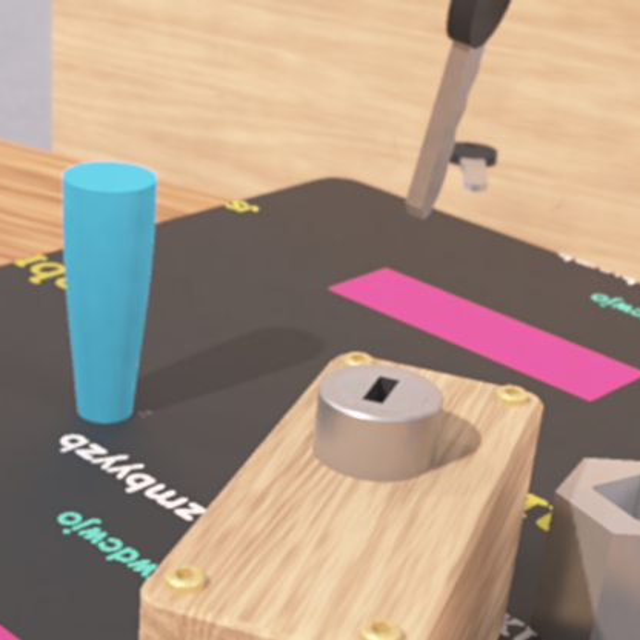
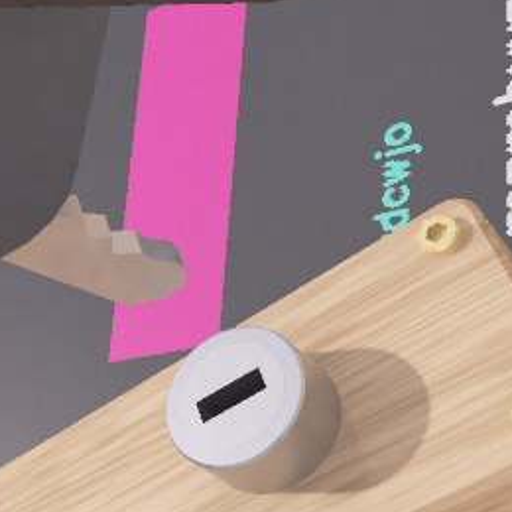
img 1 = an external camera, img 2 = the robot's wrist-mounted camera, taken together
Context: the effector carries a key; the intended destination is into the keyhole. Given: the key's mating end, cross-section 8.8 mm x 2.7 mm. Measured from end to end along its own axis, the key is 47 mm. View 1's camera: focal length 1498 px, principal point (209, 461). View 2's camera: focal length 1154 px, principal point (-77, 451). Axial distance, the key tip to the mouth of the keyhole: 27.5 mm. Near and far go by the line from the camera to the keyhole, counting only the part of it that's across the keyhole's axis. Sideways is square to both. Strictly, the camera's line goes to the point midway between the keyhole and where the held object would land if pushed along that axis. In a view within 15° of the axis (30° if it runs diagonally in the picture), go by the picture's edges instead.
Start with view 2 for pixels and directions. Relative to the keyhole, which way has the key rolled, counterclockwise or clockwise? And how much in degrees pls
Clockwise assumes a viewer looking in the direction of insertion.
clockwise, 6°
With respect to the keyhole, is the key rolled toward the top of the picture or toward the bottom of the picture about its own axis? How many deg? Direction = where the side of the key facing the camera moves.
down, 6°
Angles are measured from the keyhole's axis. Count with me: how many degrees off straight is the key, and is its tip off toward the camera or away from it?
7 degrees, away from the camera.
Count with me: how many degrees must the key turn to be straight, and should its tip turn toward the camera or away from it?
7 degrees, toward the camera.
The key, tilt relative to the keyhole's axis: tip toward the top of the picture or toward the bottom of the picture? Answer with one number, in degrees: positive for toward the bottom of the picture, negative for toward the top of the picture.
-9
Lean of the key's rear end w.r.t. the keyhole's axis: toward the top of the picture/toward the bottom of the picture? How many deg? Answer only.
down, 9°
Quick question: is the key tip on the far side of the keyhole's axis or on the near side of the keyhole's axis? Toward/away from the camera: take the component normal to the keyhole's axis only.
near side
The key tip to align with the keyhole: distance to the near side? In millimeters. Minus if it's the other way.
-3.8
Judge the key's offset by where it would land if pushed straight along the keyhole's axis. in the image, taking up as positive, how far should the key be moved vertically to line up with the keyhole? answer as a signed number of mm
-6.3 mm
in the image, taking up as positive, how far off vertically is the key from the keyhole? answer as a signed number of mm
+6.3 mm
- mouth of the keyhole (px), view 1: (381, 389)
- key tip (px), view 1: (418, 213)
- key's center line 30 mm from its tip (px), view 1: (474, 28)
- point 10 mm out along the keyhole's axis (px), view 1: (388, 332)
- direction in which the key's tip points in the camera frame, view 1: [-0.18, 0.77, 0.61]
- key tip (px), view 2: (170, 282)
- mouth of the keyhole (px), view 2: (230, 395)
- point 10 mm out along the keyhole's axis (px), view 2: (192, 367)
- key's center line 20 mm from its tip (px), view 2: (61, 236)
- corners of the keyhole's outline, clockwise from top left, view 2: (195, 402), (258, 366), (267, 387), (203, 424)
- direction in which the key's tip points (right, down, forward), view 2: [0.69, 0.12, 0.71]
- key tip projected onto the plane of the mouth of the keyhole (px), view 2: (282, 371)
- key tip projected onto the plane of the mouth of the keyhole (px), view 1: (398, 373)
